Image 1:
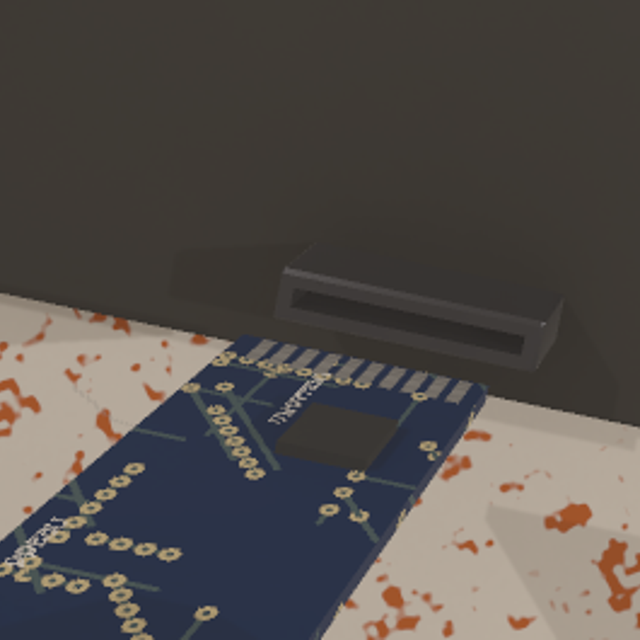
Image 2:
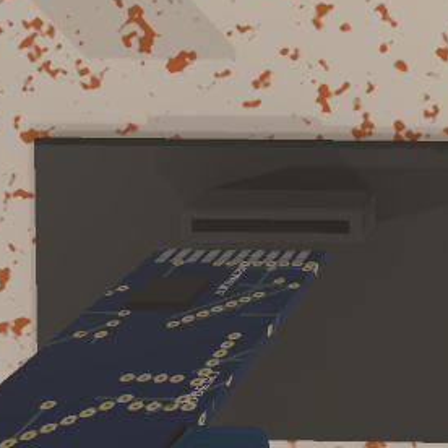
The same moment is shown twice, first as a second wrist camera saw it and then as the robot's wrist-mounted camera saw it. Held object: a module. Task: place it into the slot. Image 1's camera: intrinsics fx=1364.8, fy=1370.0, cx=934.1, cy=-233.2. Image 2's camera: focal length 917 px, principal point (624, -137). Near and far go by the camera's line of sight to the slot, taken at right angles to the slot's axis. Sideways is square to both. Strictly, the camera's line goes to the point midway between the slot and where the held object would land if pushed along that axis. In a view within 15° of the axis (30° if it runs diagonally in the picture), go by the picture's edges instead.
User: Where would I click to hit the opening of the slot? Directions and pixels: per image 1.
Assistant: (407, 321)
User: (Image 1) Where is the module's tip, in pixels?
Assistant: (365, 367)
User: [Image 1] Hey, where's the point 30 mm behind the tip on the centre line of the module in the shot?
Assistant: (174, 573)
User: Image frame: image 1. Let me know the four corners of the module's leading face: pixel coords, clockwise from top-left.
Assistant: (244, 333), (489, 384), (486, 401), (241, 350)
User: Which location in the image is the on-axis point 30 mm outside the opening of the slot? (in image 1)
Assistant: (246, 495)
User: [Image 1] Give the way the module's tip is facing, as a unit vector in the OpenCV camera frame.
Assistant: [0.02, -0.03, 1.00]
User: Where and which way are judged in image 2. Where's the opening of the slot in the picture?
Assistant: (270, 226)
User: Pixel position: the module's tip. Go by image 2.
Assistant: (243, 254)
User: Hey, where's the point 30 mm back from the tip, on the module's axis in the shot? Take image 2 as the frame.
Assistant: (115, 389)
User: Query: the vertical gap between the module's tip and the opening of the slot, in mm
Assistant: 9.3 mm
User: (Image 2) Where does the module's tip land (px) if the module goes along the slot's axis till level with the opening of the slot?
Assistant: (271, 225)
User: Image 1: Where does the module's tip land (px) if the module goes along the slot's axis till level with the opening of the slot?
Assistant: (406, 322)
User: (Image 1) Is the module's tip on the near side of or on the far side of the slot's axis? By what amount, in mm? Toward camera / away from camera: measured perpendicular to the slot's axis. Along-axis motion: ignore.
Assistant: far side, 0.1 mm
